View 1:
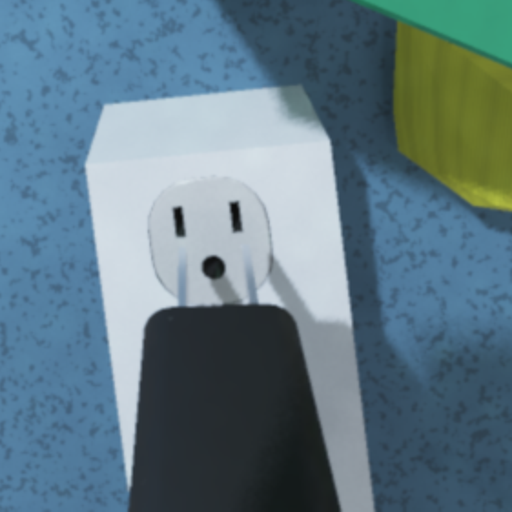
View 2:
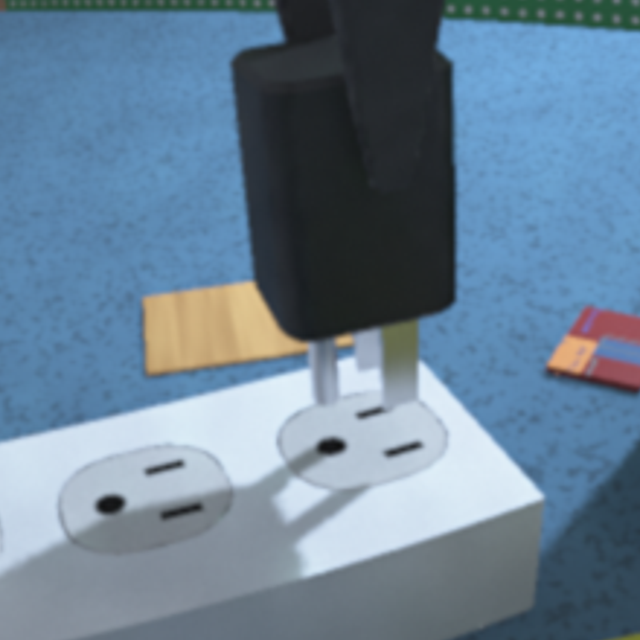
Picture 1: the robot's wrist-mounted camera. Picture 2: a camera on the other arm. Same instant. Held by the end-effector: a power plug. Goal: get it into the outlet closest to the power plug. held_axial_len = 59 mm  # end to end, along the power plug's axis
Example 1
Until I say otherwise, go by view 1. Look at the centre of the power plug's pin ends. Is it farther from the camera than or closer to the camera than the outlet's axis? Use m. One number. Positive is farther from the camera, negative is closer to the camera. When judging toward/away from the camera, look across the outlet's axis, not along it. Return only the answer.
0.0004

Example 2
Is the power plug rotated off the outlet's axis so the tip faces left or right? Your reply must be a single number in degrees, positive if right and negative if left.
0

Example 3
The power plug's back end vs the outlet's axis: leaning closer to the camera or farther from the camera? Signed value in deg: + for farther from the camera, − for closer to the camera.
0

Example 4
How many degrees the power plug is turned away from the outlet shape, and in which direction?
3° clockwise

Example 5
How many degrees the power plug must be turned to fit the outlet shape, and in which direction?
3° counterclockwise

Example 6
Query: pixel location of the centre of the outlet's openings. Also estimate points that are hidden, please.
(210, 241)

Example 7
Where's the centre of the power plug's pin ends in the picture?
(216, 284)

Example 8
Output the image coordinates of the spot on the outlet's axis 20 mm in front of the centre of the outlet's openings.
(216, 327)

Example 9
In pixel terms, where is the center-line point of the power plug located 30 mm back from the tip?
(230, 469)

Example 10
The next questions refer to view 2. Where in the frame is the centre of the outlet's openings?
(362, 437)

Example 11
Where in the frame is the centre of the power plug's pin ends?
(358, 392)

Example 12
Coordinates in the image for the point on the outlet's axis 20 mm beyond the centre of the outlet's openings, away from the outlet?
(357, 341)

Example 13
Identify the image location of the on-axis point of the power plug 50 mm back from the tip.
(341, 111)

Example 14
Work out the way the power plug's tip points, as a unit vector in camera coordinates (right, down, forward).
[0.09, 0.91, 0.41]

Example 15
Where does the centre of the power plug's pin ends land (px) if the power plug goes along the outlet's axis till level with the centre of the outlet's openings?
(361, 440)

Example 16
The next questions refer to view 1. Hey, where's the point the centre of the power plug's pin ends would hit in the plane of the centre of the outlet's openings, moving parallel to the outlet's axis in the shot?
(213, 243)
